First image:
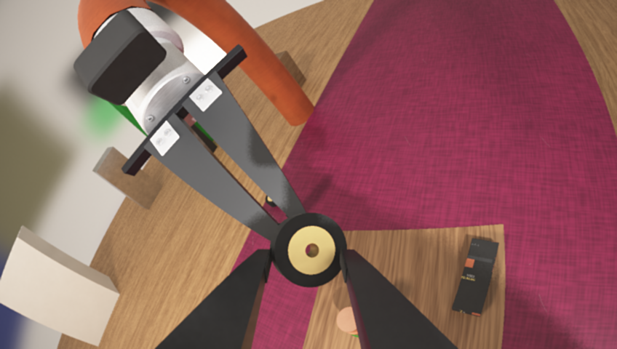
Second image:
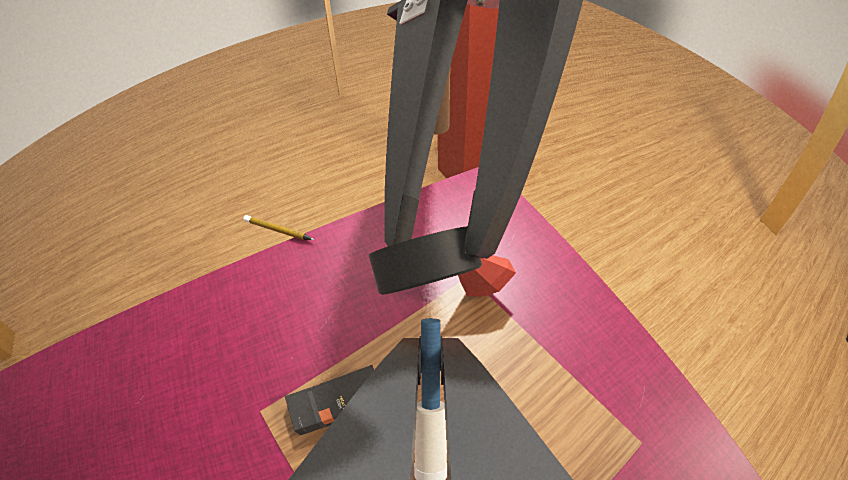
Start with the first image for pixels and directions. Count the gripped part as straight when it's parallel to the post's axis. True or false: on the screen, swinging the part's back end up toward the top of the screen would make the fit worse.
True
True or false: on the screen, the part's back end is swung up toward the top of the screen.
True
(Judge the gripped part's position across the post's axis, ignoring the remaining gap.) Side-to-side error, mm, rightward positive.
4.0 mm
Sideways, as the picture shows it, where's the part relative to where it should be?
Too far right
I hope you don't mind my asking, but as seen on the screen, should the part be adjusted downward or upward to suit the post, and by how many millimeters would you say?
Upward, 4.1 mm
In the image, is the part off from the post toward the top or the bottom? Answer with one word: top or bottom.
bottom
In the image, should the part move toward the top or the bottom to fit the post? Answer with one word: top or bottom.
top
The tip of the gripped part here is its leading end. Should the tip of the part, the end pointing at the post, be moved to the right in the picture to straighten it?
Yes
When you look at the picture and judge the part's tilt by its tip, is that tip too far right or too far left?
The tip is too far left.
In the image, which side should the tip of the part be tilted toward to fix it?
Right
